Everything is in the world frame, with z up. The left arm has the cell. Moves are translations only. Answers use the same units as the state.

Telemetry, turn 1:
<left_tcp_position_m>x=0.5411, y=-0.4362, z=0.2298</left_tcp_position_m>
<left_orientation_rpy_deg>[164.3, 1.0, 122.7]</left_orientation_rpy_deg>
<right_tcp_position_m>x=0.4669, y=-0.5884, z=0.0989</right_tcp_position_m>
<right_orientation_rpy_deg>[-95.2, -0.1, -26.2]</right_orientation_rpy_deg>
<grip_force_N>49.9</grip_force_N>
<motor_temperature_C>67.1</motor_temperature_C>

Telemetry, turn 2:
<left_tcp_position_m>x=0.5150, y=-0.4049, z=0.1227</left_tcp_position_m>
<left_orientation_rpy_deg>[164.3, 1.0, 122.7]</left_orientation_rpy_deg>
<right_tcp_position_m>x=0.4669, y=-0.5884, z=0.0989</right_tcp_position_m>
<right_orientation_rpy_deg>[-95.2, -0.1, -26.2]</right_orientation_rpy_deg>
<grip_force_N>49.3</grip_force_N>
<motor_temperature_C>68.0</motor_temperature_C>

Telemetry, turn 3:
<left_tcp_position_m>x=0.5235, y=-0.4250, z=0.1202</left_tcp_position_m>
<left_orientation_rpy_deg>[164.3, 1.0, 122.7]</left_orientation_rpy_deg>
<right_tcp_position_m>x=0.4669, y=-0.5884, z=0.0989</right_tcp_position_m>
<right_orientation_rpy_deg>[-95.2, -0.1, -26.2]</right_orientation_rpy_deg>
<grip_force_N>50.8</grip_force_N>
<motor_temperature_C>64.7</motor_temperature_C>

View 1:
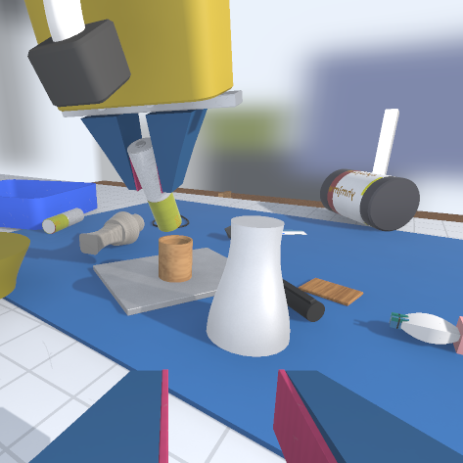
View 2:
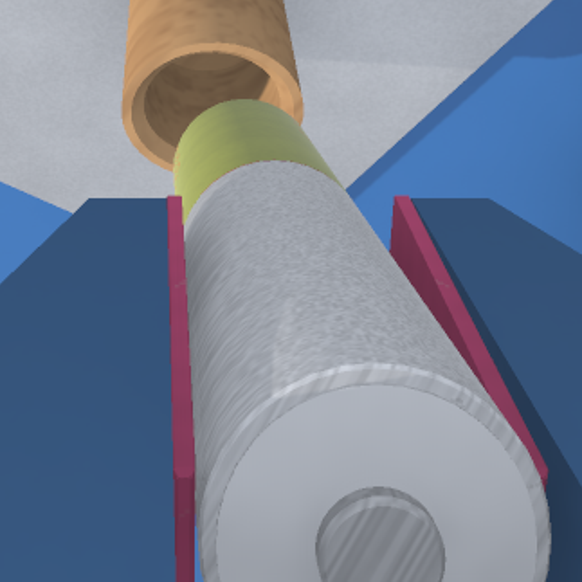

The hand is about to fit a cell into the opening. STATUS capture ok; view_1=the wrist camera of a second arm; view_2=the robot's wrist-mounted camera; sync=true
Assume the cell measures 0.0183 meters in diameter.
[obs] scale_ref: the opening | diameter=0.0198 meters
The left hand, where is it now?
x=0.5235, y=-0.4250, z=0.1202
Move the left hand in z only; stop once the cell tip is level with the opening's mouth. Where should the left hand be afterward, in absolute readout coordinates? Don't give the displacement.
x=0.5235, y=-0.4250, z=0.1078
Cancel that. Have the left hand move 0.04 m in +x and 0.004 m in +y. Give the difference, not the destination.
x=0.0400, y=0.0040, z=0.0000
